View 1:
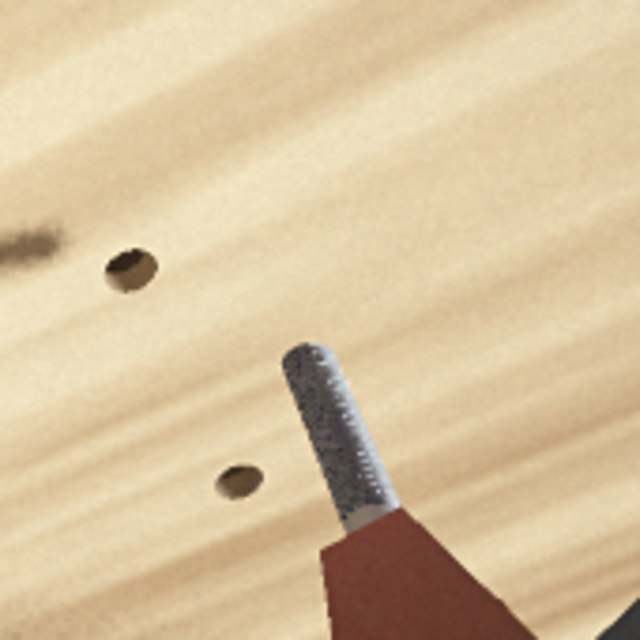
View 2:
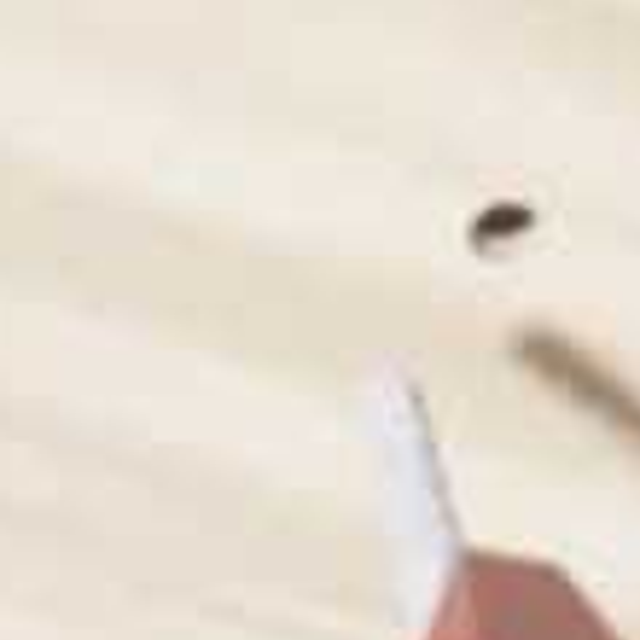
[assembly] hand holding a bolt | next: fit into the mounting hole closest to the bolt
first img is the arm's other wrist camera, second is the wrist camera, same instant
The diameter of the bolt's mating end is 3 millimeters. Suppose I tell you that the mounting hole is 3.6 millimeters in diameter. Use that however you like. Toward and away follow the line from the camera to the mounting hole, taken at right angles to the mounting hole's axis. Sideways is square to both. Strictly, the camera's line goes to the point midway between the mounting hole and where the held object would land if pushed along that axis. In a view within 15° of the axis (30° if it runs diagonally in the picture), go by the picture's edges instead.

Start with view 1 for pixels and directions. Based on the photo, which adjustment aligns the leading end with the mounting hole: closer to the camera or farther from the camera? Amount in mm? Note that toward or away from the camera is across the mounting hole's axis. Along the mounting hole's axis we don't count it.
farther, 0.7 mm
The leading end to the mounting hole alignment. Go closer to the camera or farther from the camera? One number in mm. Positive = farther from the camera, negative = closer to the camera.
0.7
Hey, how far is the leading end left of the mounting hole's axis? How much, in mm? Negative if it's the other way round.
-5.9
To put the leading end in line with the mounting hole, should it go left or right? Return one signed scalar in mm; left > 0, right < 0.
5.9
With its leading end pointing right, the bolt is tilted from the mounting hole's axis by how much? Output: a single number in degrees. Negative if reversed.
10.2
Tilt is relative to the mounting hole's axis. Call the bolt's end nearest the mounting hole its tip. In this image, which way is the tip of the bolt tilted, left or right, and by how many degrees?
Right, 10.2 degrees
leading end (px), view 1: [307, 359]
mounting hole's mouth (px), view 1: [130, 271]
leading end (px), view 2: [387, 398]
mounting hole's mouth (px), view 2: [505, 233]
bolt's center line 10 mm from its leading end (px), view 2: [431, 561]
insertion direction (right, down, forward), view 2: [0.01, -0.71, 0.71]
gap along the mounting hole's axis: 13.8 mm
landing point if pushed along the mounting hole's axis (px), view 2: [380, 211]
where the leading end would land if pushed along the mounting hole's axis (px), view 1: [206, 219]
